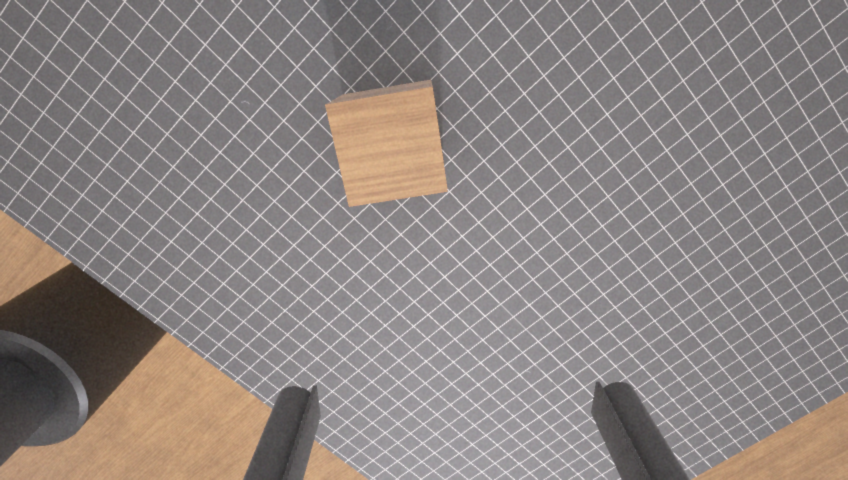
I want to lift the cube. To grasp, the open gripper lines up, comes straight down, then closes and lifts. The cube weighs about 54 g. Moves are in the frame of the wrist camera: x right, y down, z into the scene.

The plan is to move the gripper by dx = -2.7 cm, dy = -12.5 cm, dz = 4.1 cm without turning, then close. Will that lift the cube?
Yes

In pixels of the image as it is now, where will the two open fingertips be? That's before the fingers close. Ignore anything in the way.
(280, 92) and (499, 89)

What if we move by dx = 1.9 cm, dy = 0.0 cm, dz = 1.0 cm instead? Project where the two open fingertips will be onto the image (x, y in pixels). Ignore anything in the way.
(373, 393) and (632, 389)

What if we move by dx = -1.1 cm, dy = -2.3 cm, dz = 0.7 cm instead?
(293, 333) and (556, 330)

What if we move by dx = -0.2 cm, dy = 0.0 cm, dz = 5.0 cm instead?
(340, 363) and (550, 360)

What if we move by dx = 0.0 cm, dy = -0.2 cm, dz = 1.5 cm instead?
(327, 382) and (579, 379)

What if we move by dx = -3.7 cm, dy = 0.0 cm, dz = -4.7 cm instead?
(135, 463) and (516, 458)

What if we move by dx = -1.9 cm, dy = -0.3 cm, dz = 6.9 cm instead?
(313, 346) and (506, 344)

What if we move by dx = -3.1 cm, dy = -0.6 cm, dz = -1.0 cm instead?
(221, 392) and (512, 388)

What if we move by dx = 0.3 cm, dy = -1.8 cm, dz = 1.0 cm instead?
(334, 345) and (592, 341)
